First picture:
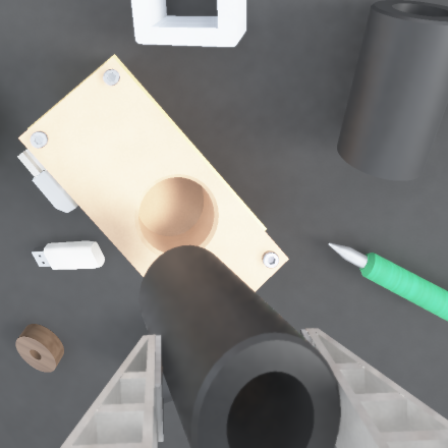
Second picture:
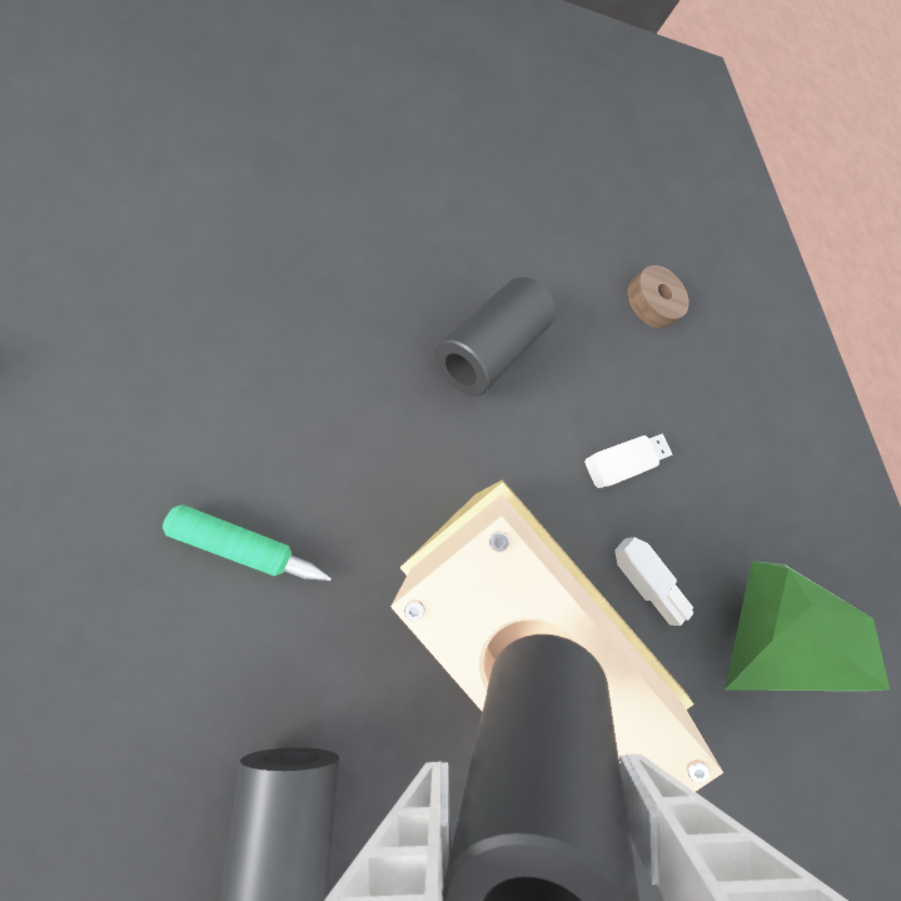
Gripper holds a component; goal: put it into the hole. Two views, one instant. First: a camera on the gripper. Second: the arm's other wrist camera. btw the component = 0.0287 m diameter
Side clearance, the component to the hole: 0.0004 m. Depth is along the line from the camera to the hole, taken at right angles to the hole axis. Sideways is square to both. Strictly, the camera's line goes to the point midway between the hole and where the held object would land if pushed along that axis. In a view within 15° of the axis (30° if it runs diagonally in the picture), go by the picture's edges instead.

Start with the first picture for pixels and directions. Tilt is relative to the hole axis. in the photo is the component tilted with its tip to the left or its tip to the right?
left
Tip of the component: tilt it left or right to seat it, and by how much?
Right by 7.5°
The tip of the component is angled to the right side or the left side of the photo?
It is angled to the left side.
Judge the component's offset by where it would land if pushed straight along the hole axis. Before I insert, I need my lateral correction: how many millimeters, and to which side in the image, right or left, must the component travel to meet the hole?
6.8 mm, right
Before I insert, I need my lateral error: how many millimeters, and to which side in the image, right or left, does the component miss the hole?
6.8 mm, left
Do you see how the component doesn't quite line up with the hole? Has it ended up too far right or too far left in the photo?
It's ended up too far left.
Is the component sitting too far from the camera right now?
Yes
